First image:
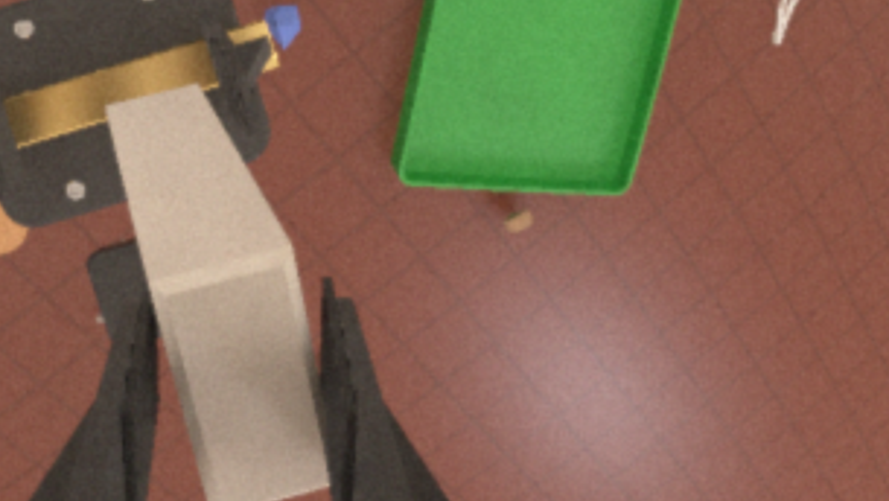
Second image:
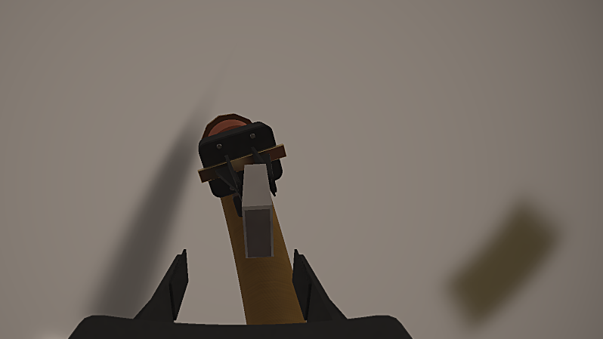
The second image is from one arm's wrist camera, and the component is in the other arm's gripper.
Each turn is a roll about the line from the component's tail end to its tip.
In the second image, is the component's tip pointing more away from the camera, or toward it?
toward

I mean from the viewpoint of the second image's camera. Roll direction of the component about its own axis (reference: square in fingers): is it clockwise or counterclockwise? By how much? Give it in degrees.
clockwise, 12°

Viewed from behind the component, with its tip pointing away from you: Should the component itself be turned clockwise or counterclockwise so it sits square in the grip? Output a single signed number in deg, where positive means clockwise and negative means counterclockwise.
+12

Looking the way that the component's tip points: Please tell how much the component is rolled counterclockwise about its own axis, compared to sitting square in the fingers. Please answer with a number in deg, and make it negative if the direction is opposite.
+12

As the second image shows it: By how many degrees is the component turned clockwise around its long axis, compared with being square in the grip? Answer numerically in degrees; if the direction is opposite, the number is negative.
+12
